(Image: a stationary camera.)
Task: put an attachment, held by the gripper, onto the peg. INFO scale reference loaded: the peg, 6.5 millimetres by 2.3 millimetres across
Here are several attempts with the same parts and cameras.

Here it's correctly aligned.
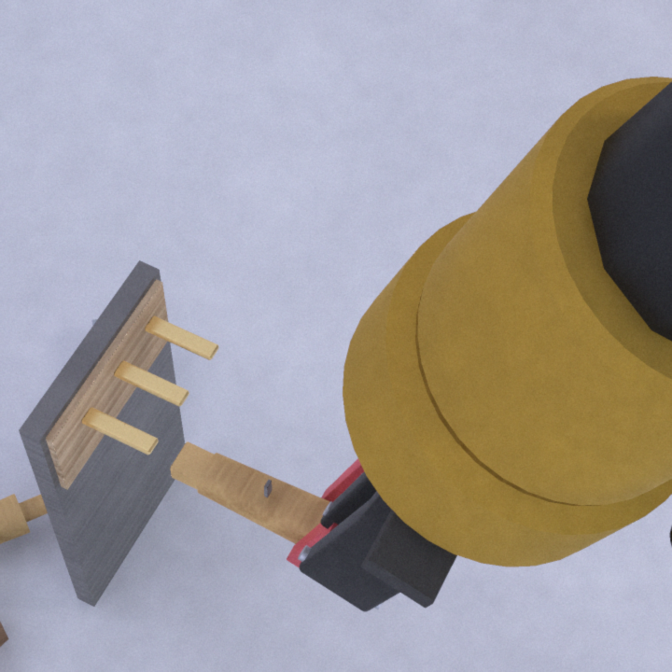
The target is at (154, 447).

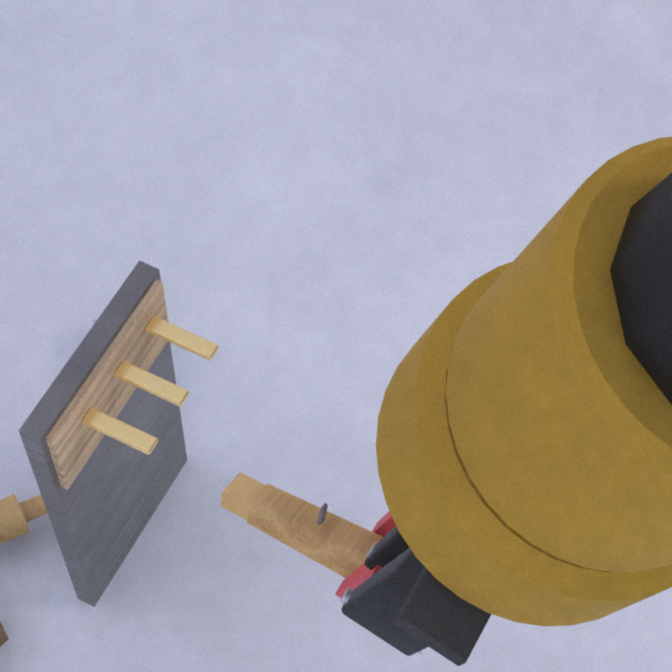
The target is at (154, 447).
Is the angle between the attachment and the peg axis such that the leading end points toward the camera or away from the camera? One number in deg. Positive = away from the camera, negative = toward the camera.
3
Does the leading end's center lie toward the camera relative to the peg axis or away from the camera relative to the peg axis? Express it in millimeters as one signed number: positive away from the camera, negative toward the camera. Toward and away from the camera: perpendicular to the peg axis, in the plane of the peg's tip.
1
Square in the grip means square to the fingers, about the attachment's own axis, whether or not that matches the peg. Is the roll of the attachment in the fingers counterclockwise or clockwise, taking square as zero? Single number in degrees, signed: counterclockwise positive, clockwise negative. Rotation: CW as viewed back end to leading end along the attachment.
-20
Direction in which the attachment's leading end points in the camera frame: [-0.87, -0.41, 0.28]
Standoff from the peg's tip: 29 mm

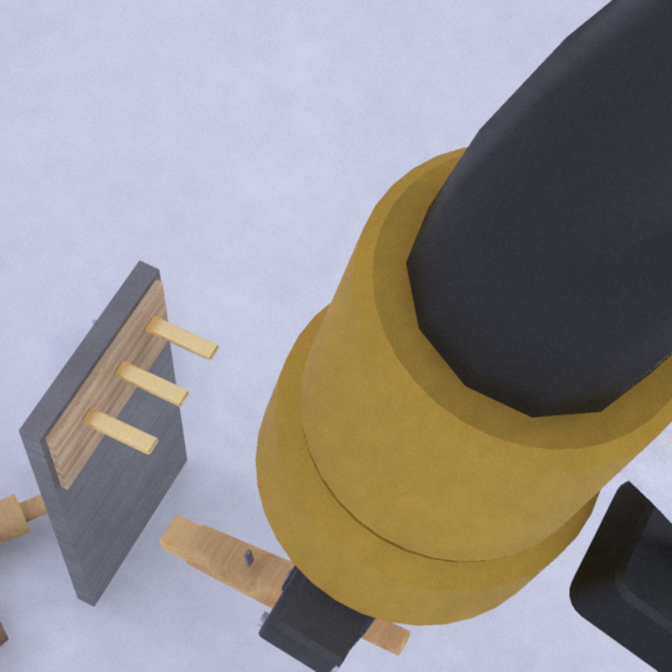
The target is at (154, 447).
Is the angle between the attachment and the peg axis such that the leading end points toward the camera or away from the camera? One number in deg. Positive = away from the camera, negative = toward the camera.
7
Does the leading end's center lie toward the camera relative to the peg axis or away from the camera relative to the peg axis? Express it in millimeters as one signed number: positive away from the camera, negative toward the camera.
22
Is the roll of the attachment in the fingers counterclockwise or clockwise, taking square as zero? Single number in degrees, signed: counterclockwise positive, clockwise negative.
0
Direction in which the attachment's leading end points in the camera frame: [-0.87, -0.35, 0.34]
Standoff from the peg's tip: 11 mm

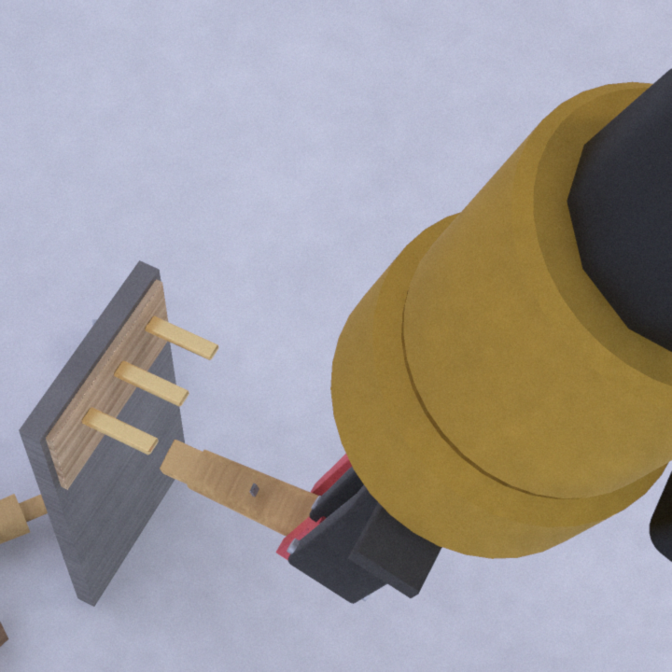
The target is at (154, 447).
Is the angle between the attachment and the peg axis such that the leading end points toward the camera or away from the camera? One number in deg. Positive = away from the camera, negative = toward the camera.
-1
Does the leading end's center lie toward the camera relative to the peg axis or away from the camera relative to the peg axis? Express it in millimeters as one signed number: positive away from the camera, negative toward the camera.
6
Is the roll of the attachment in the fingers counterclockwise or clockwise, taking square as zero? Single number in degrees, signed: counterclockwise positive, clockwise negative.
14
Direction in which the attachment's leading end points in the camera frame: [-0.90, -0.38, 0.20]
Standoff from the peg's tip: 4 mm

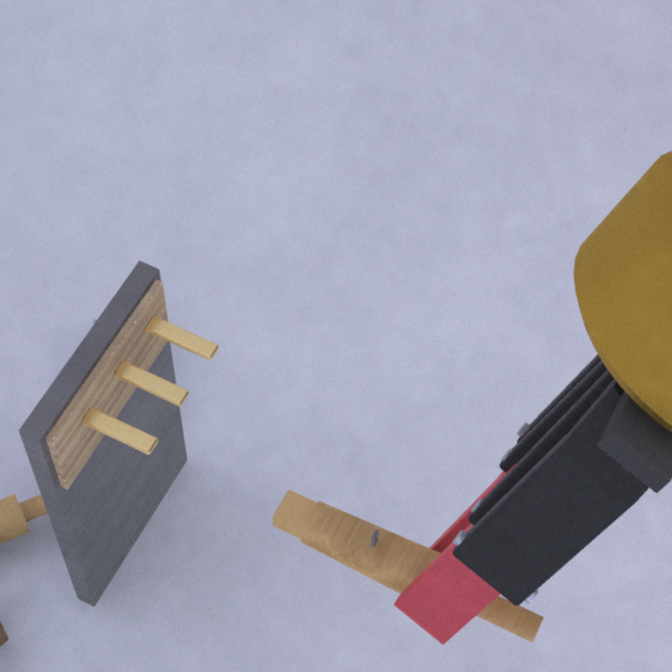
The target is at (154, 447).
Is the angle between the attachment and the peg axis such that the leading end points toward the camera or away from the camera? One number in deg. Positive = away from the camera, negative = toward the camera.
0
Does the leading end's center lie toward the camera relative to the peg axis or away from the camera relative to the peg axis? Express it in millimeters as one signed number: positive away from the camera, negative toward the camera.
0
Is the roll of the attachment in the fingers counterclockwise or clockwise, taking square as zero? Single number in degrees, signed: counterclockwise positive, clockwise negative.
24
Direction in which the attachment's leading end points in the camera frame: [-0.89, -0.39, 0.22]
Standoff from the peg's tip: 46 mm

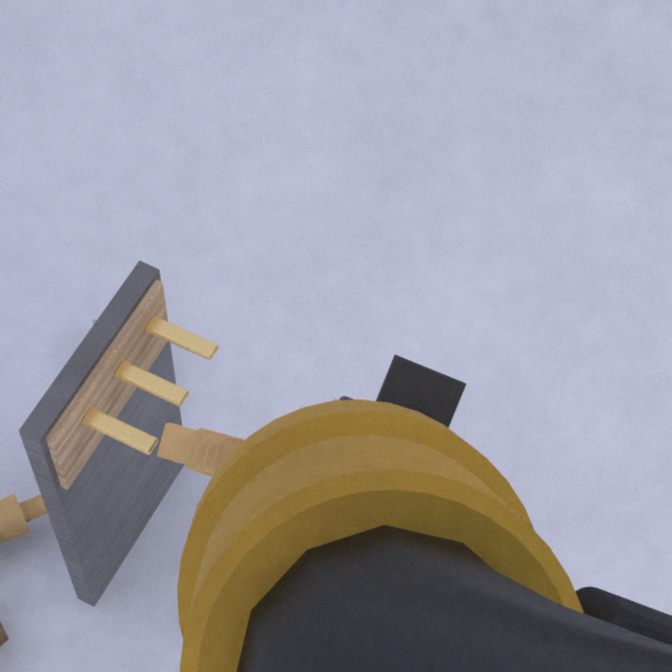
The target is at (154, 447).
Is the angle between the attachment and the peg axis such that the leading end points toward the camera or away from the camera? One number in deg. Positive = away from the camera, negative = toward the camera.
-4
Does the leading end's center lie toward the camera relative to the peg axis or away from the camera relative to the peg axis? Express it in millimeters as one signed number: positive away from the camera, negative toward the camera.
-4
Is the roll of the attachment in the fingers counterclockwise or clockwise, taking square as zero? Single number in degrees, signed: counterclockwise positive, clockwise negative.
0
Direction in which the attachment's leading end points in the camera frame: [-0.95, -0.27, 0.14]
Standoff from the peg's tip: 3 mm

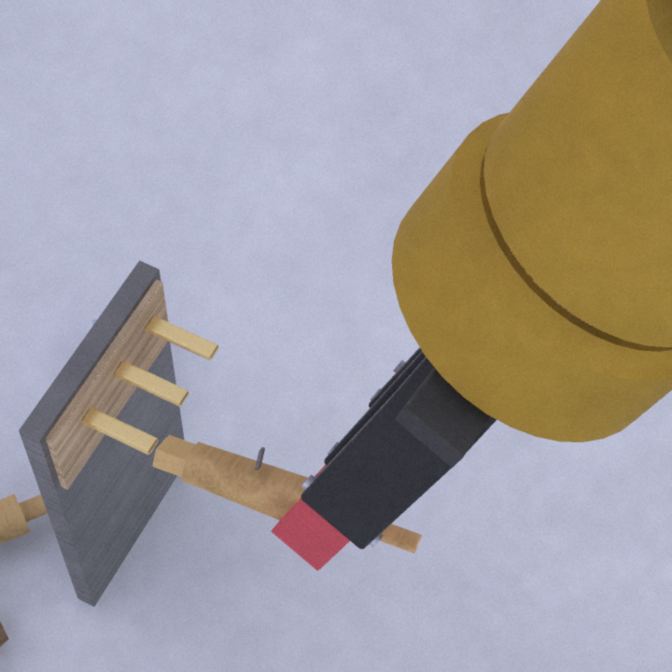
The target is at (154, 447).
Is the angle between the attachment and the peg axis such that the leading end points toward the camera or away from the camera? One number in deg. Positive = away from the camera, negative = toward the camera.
-2
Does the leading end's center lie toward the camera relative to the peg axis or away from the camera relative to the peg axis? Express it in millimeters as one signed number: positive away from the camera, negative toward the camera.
0
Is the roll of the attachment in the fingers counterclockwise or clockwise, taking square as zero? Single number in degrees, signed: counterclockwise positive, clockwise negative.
-18
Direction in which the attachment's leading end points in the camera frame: [-0.93, -0.32, 0.18]
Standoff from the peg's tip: 2 mm

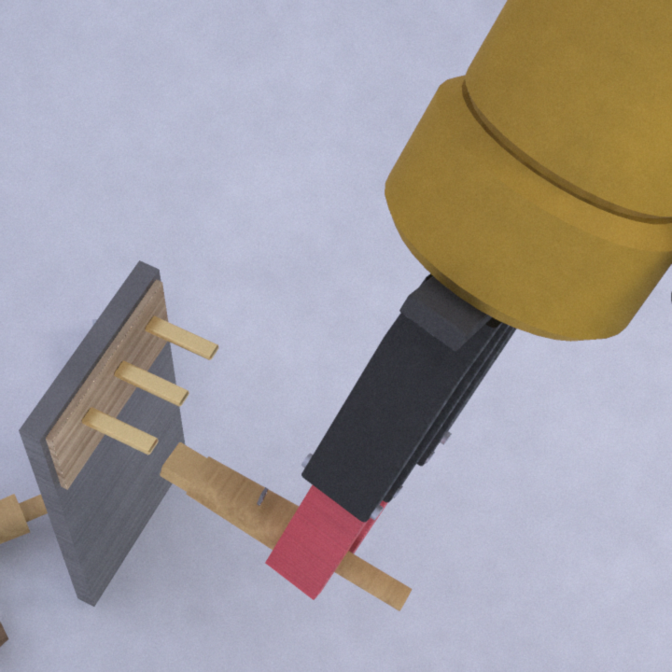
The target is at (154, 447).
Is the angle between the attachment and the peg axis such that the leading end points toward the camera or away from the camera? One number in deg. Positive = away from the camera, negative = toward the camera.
-9
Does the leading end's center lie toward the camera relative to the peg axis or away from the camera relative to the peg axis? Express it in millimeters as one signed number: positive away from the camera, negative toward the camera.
1
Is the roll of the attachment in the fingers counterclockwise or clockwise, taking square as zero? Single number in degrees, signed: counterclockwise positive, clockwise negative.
24
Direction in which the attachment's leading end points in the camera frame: [-0.86, -0.50, 0.09]
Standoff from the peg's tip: 6 mm
